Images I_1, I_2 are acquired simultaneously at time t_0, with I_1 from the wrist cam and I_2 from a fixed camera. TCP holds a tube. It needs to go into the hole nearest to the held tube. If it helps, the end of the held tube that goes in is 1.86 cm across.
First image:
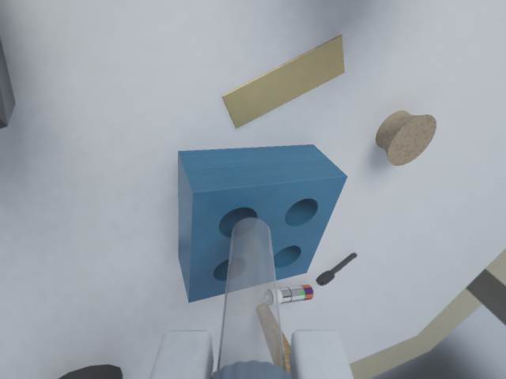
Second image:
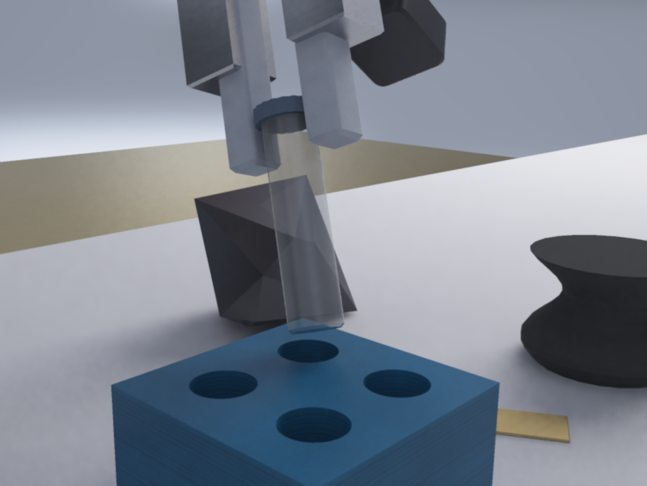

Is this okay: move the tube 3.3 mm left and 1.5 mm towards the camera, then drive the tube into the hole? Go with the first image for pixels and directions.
No. Swing the tube's rear end 15° right and 21° away from the camera, pivoting on its tip. Then make that move, and push it straight in.
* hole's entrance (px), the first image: x=238, y=222
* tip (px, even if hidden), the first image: x=251, y=233
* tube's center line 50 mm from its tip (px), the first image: x=251, y=319
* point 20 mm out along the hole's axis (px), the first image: x=253, y=253
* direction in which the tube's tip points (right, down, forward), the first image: [-0.01, -0.42, 0.91]
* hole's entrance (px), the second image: x=308, y=350
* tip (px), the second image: x=316, y=330
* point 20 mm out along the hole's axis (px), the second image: x=308, y=293
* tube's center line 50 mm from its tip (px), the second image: x=296, y=183
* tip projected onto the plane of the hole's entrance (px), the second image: x=316, y=353
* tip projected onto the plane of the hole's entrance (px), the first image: x=245, y=221
